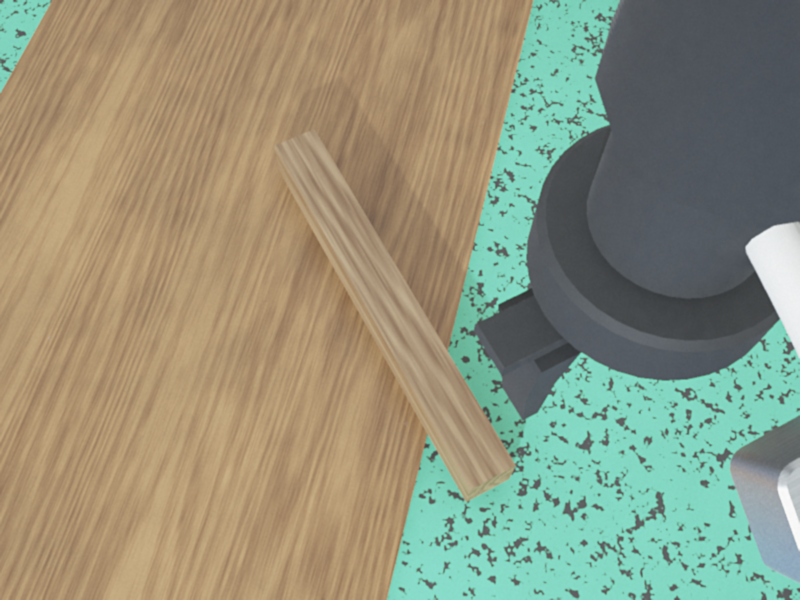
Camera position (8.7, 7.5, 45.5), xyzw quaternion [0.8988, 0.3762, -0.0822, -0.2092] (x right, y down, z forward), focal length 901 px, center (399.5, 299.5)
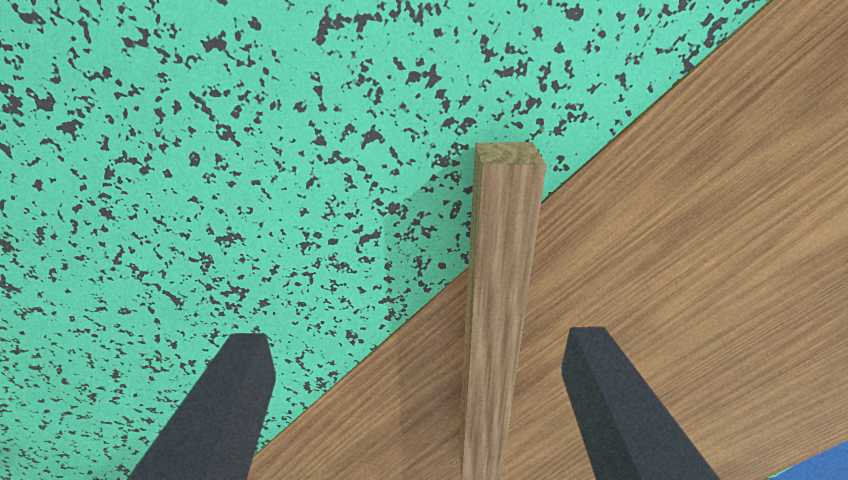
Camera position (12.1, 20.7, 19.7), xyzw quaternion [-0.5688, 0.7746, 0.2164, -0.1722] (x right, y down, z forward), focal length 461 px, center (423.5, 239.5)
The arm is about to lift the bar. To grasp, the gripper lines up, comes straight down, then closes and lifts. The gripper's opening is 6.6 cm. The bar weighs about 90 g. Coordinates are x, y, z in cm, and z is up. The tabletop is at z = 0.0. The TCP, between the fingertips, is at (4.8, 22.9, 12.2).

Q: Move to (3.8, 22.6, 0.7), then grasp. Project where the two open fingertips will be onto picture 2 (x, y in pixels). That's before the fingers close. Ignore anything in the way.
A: (354, 177) and (502, 175)

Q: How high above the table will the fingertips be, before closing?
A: 0.7 cm

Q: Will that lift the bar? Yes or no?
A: No

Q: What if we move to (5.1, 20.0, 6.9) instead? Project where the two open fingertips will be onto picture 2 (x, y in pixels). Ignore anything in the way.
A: (396, 198) and (609, 195)

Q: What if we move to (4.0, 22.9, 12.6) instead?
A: (283, 391) and (574, 385)

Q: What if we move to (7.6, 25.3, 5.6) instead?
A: (214, 159) and (420, 156)
